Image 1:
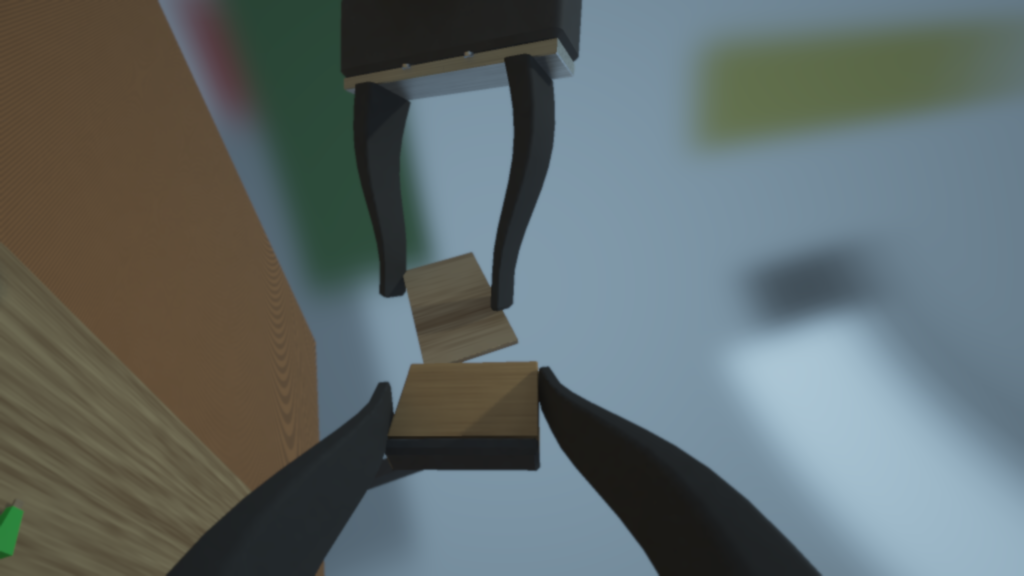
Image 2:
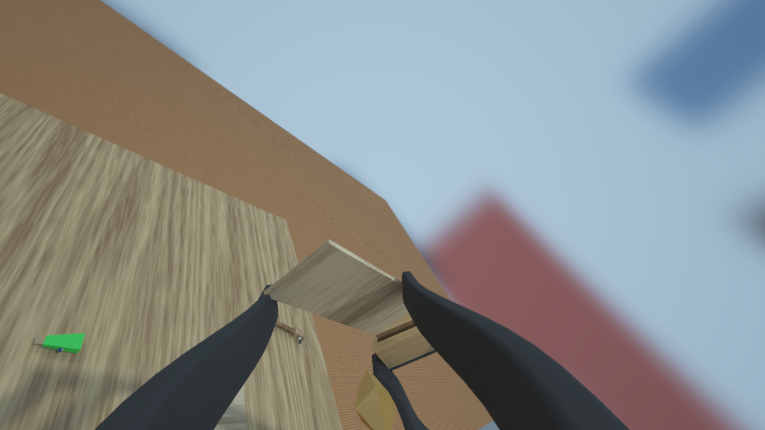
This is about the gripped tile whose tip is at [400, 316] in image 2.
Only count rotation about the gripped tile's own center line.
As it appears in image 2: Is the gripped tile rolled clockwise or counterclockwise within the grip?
counterclockwise
